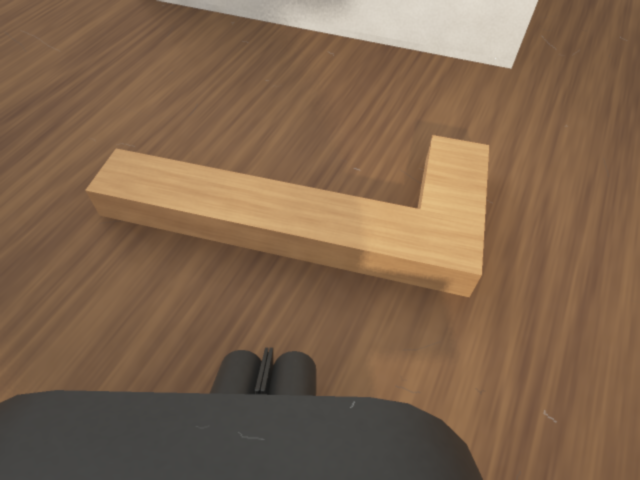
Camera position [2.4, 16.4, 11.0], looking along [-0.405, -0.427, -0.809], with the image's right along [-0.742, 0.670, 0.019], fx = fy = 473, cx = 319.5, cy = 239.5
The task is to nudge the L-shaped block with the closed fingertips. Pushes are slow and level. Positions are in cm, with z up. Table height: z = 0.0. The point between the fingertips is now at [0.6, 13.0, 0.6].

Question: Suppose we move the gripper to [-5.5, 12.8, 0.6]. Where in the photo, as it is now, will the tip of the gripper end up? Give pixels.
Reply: [434, 227]

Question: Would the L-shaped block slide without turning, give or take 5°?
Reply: No
